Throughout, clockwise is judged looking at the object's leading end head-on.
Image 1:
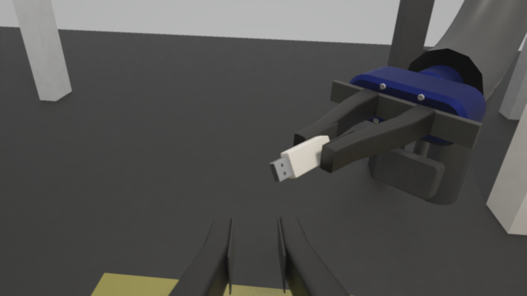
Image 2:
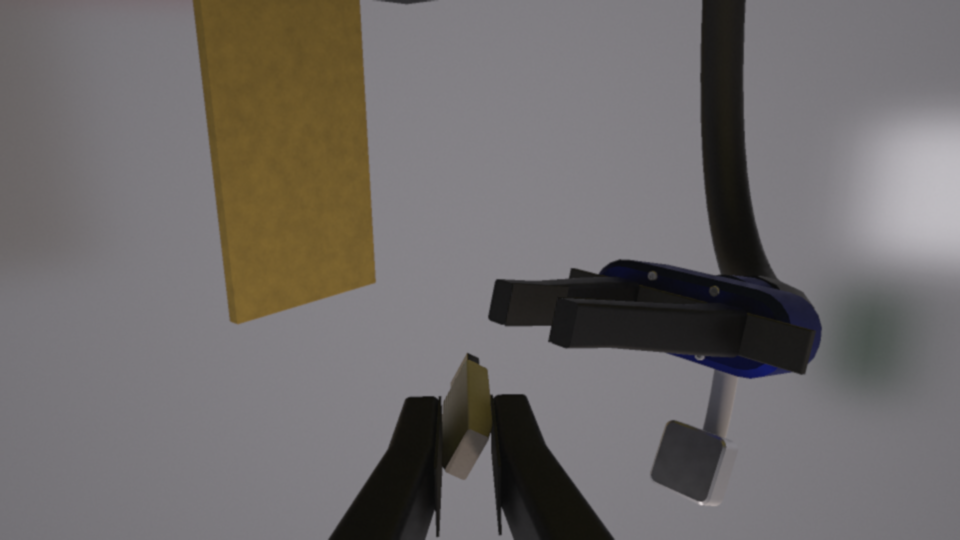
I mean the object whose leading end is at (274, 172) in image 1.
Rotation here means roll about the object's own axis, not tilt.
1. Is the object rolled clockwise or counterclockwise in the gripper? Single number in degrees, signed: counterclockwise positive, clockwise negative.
28.5
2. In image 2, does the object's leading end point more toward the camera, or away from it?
away
